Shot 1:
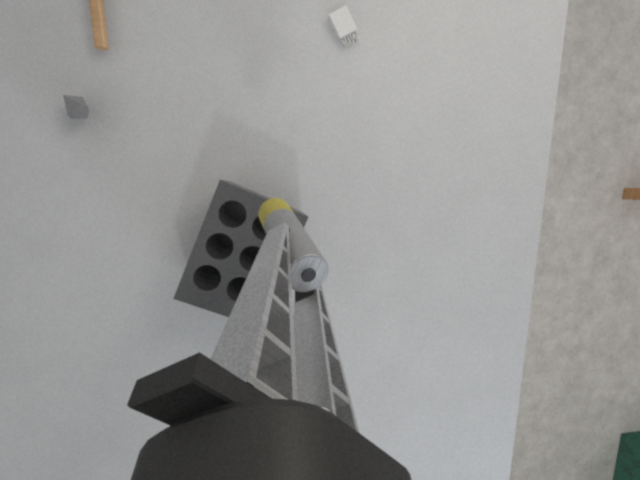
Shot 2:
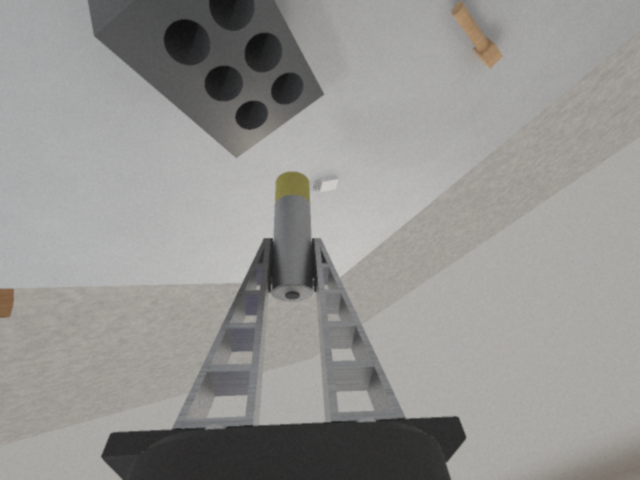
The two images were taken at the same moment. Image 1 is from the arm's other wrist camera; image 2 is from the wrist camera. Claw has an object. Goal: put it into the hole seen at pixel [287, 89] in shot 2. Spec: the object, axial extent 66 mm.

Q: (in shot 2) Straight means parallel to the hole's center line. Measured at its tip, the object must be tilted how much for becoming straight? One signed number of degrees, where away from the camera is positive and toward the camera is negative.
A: -11°
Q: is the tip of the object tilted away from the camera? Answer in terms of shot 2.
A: yes
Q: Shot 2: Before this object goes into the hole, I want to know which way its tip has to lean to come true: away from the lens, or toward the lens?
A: Toward the lens
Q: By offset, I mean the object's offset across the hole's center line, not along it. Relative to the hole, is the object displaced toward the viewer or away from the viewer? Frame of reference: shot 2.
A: Away from the viewer
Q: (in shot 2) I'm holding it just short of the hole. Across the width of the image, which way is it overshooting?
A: To the left.
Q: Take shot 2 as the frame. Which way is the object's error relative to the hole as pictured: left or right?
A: Left
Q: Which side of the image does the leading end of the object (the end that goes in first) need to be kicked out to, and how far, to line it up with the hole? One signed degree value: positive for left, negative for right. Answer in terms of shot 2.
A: 19°
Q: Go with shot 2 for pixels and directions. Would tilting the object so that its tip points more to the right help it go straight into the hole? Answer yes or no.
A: no
